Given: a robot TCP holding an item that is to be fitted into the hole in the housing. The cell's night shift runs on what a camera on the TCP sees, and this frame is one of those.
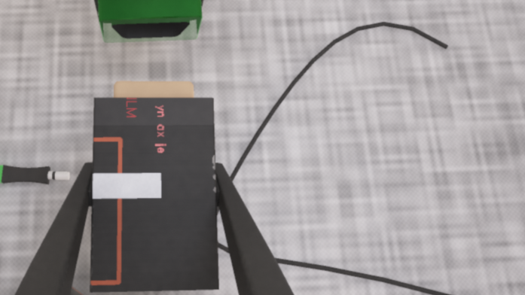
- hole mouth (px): (150, 30)
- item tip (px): (153, 86)
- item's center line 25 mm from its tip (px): (153, 161)
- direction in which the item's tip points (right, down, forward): [-0.01, -0.98, 0.20]
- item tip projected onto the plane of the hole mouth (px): (150, 25)
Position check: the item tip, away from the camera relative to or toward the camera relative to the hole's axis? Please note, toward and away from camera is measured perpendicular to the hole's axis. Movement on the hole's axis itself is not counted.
toward
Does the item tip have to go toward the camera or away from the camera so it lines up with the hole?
away
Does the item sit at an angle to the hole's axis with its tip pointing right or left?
right
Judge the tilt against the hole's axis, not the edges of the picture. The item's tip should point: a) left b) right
a
